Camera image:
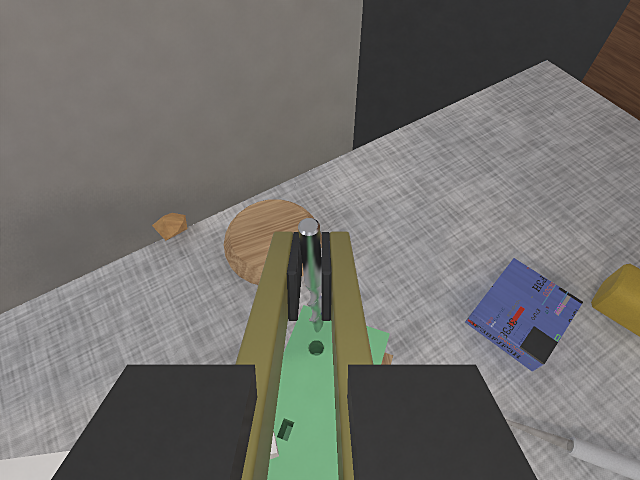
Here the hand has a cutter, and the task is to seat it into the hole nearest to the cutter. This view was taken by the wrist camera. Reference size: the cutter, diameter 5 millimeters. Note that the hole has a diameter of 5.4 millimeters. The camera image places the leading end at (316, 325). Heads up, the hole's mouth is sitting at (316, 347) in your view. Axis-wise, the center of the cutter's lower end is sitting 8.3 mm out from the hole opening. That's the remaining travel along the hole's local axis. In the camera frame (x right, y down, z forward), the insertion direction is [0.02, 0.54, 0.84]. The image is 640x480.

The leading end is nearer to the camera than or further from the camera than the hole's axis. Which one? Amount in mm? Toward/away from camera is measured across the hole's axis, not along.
4.8 mm further
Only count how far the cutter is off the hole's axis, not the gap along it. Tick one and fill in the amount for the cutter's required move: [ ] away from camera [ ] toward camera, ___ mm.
Toward camera, 4.8 mm
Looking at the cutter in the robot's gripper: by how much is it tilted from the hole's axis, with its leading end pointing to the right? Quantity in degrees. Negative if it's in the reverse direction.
0
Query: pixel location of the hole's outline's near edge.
(316, 355)
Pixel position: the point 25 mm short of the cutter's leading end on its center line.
(314, 294)
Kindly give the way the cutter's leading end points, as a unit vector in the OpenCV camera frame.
[0.02, 0.55, 0.84]
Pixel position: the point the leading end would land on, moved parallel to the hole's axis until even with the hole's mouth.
(317, 334)
